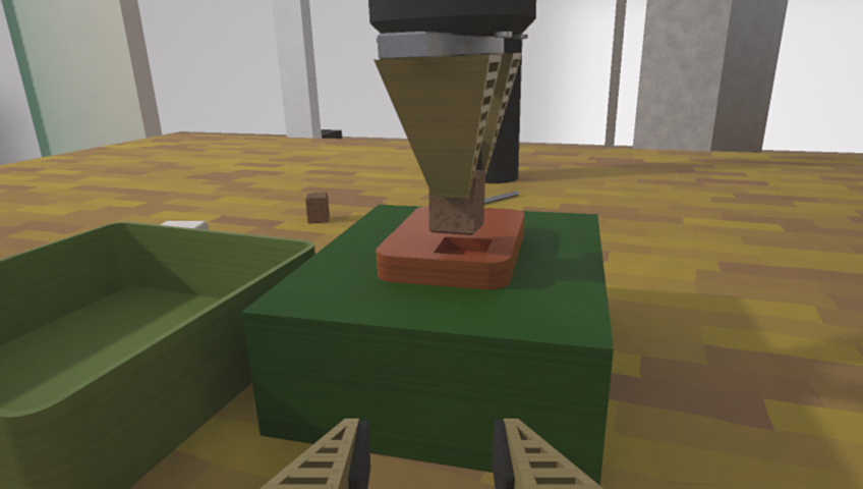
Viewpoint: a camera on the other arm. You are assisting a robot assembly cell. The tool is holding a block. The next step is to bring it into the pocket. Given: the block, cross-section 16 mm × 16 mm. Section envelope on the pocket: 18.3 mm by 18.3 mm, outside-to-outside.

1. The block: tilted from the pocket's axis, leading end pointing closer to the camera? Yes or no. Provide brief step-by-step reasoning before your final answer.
If it were straight, the block would be seen about 72° from end-on
It's seen about 78° from end-on
Its top leans 78 - 72 = 6° farther from the camera, so its leading end points closer to the camera
So: yes

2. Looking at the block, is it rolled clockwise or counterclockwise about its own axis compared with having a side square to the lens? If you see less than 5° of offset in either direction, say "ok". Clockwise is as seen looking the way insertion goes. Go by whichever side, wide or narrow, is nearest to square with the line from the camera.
clockwise

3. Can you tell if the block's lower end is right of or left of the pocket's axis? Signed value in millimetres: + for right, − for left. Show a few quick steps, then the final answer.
Leading end at (457, 230), pocket at (463, 246)
Gap along the axis ≈ 6.6 mm
Pushed straight in, it lands at (457, 247)
Its miss has a component of 6.4 px left
Scale that way ≈ 2.77 px/mm
Offset = 6.4 / 2.77 = 2.3 mm
So: -2.3

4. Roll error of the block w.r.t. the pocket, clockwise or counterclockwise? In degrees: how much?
clockwise, 3°

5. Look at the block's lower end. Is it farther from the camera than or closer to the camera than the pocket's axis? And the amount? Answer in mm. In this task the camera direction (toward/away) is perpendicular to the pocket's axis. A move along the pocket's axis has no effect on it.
closer, 1.4 mm
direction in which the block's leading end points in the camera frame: [-0.01, 0.97, 0.23]
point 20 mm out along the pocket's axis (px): (463, 192)
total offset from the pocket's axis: 2.7 mm
